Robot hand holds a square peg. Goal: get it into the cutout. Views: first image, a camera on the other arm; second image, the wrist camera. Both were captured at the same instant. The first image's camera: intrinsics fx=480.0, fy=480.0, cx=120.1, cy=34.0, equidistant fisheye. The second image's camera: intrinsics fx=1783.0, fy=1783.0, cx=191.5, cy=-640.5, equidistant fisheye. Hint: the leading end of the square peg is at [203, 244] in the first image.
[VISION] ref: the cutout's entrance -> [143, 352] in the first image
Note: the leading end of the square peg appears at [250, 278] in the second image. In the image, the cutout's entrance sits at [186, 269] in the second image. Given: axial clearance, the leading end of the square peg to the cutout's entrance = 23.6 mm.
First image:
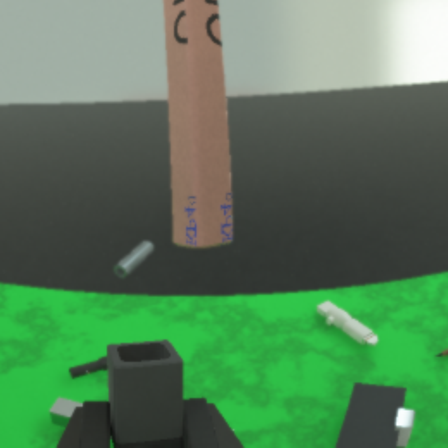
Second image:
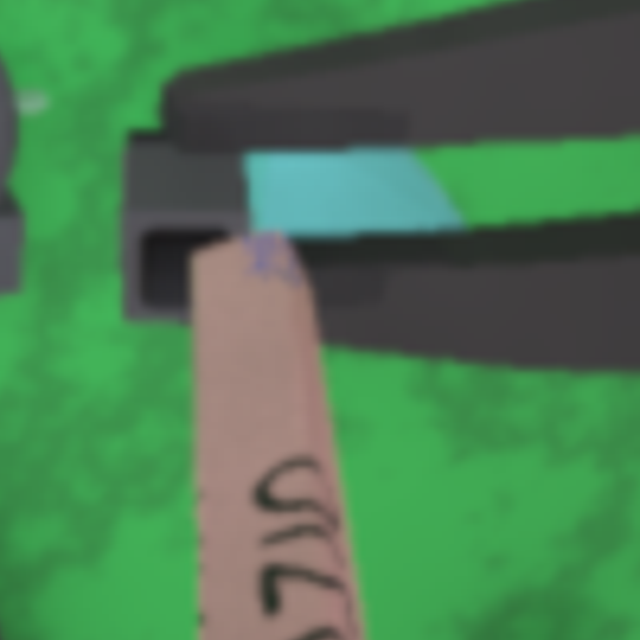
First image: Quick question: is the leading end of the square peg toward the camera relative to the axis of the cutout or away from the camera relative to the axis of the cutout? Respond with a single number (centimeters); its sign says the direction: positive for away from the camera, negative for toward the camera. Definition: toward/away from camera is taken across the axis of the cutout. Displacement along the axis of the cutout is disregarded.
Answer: -0.31

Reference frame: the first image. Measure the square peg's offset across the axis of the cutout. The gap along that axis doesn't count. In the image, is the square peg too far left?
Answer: No

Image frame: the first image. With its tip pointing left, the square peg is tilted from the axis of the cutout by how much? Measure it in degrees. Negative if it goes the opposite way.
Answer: 0.0

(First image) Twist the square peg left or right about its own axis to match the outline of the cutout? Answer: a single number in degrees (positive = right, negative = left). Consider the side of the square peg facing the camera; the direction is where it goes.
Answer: -20.1
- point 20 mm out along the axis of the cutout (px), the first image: [141, 261]
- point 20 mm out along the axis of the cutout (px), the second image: [187, 362]
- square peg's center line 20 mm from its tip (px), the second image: [261, 389]
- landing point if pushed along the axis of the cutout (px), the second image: [241, 174]
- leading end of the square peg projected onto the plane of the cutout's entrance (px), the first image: [204, 355]
